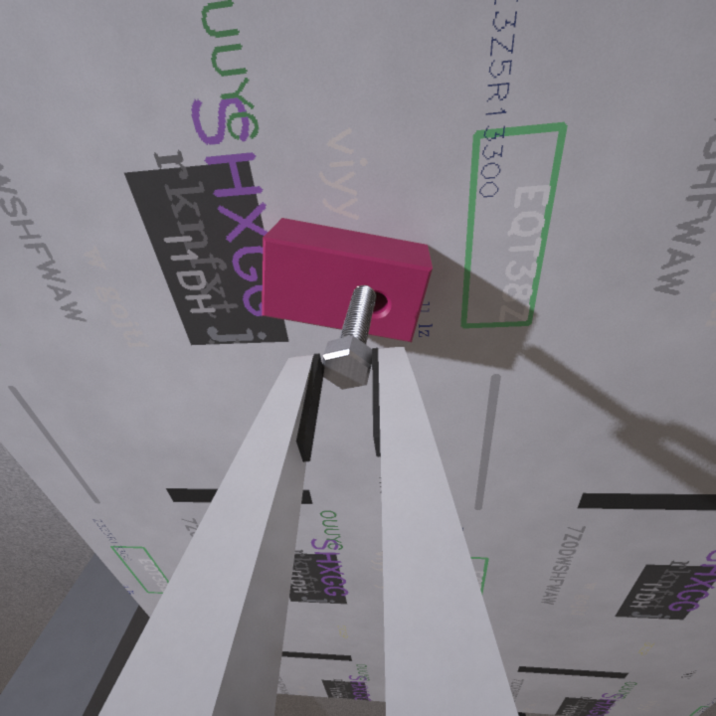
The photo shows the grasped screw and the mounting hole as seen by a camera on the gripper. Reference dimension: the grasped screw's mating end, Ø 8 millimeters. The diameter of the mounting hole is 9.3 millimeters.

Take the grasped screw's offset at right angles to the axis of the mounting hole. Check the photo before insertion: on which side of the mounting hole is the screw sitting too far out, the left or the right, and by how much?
The left, 4 mm
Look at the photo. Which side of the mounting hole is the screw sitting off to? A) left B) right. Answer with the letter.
A
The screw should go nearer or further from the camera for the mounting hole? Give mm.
Further, 9 mm.
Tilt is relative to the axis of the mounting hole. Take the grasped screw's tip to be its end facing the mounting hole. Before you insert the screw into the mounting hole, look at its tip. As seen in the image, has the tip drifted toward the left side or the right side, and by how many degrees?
The right side, 3 degrees
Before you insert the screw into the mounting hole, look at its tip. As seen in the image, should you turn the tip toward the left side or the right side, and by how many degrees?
The left side, 3 degrees
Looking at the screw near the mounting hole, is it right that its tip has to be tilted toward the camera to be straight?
No
